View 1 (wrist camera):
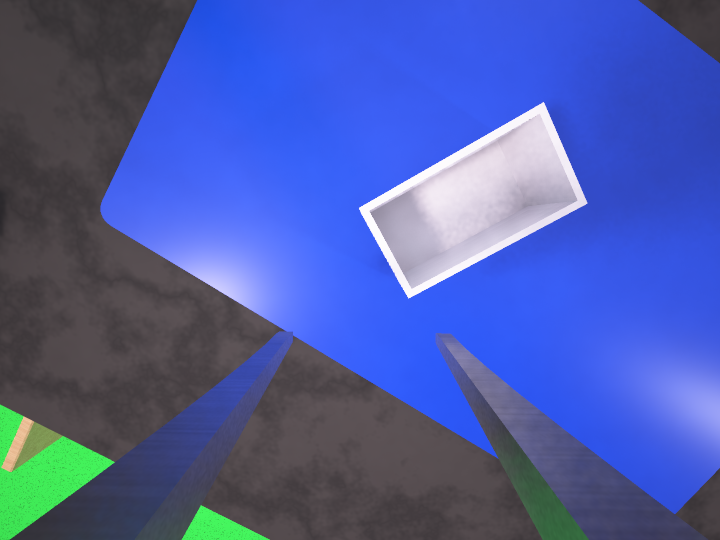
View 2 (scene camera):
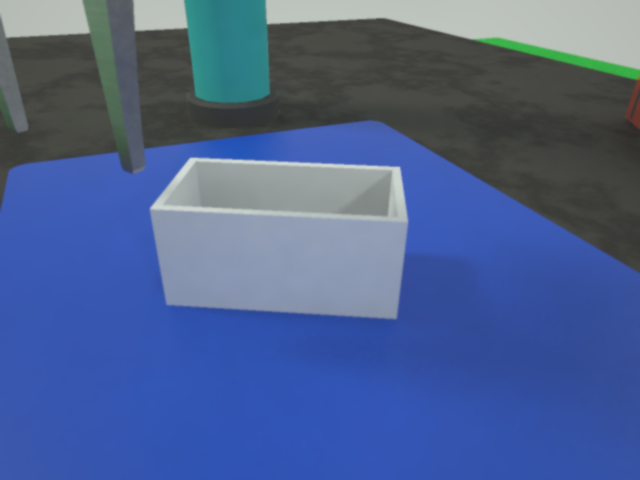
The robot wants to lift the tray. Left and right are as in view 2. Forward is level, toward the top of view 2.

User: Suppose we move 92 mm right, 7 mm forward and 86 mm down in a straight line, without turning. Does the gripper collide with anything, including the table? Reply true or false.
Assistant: true
